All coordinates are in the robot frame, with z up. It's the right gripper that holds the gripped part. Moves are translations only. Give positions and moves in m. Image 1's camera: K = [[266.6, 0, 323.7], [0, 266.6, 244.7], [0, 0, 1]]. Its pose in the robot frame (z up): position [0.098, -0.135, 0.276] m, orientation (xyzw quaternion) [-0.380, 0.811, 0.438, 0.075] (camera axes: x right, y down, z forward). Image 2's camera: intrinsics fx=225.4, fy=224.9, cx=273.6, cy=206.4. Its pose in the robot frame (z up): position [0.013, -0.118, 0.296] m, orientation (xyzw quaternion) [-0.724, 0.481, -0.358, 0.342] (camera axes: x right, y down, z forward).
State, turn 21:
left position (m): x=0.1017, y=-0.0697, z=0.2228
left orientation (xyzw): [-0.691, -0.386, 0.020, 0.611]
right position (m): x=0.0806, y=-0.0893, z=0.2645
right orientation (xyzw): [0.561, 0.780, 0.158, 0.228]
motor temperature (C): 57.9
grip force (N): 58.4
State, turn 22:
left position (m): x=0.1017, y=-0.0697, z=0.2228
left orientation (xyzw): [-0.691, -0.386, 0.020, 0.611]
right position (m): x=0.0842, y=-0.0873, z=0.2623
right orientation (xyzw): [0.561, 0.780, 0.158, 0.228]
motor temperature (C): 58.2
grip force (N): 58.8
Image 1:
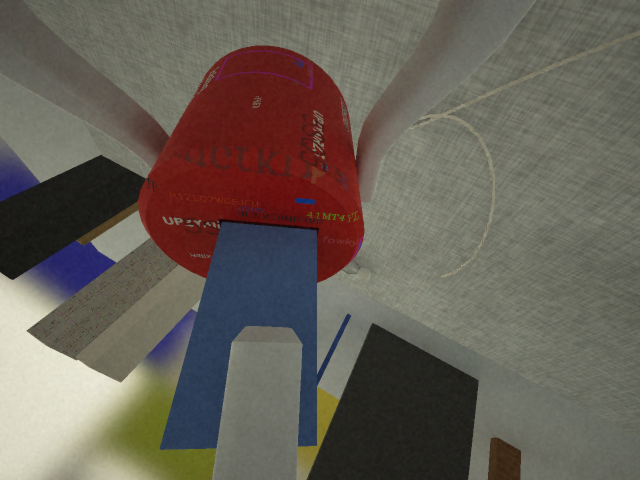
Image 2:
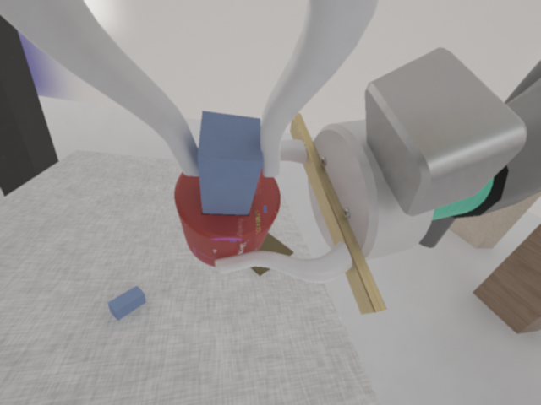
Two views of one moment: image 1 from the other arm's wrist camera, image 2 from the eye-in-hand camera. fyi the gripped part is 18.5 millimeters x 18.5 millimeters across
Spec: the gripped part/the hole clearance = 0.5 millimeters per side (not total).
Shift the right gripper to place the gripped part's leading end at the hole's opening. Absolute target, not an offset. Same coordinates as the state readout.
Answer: x=0.0844, y=-0.0872, z=0.2622

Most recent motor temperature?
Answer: 58.2 C

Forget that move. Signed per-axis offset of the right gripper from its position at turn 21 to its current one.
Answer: x=0.0036, y=0.0020, z=-0.0022
